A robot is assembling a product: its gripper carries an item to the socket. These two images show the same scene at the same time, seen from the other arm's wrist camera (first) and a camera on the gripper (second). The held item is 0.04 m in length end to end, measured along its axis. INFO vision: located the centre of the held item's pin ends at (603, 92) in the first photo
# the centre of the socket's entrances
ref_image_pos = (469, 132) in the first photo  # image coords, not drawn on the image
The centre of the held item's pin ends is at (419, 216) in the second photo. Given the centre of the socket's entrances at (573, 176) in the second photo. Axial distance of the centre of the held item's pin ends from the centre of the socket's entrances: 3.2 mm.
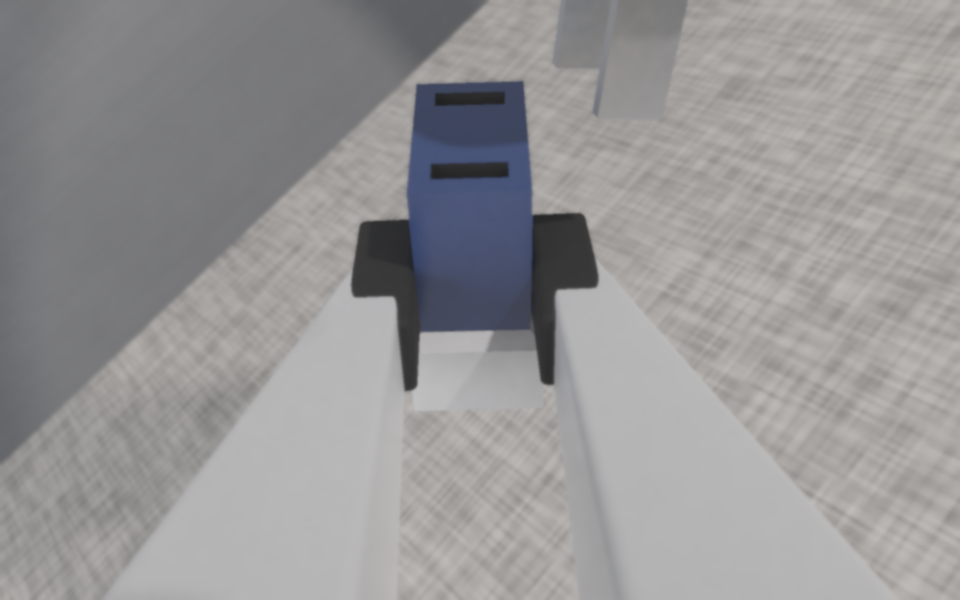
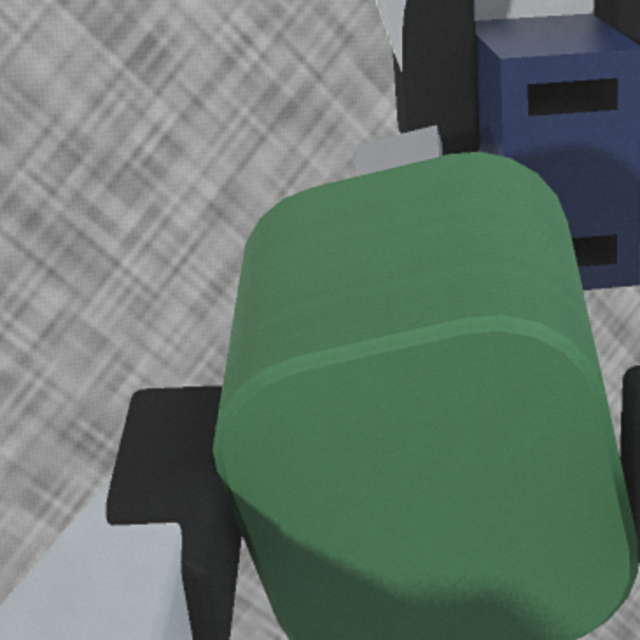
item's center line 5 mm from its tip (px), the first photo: (612, 41)
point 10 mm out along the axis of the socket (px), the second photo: (603, 209)
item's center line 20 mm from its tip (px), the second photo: (425, 345)
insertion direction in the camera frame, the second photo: [-0.16, -0.44, 0.88]
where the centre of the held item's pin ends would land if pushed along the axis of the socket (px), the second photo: (414, 205)
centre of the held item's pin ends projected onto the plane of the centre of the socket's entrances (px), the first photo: (601, 121)
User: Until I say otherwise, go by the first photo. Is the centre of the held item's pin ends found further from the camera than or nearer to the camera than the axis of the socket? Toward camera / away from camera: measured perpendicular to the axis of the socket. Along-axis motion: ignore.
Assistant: further
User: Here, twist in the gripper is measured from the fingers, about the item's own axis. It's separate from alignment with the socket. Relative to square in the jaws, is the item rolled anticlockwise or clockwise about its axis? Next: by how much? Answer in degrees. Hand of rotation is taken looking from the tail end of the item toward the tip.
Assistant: 11.7 deg anticlockwise
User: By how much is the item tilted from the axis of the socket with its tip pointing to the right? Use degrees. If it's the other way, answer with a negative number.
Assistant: -6.2
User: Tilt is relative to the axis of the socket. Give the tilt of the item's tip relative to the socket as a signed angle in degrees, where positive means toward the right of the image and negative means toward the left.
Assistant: -6.2°
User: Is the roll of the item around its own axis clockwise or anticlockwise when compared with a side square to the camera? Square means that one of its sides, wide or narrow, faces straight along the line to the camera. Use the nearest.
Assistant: anticlockwise
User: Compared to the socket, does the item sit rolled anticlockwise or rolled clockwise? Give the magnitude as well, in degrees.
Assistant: 12.2 deg anticlockwise
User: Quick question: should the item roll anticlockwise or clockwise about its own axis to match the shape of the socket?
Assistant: clockwise
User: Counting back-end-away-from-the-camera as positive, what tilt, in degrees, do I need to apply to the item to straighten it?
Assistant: -10.0 degrees
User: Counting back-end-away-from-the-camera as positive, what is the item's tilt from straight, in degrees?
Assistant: 10.0 degrees
